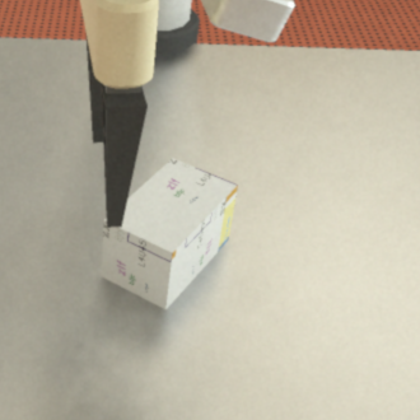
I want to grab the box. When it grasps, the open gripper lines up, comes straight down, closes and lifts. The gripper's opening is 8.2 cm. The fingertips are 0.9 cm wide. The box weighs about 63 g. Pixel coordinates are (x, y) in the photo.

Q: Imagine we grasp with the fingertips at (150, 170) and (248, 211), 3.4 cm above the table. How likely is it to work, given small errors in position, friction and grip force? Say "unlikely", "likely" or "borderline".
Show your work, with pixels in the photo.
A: Way in: clear.
The fingers overlap it by 1.8 cm from their tips.
Width at the pads: 5.2 cm
Once gripped, the pads press on it head-on.
Weight: about 63 g
Center of mass: (169, 230), 4.4 cm horizontally from the middle of where it's gripped
The pads can hold that.
Answer: likely
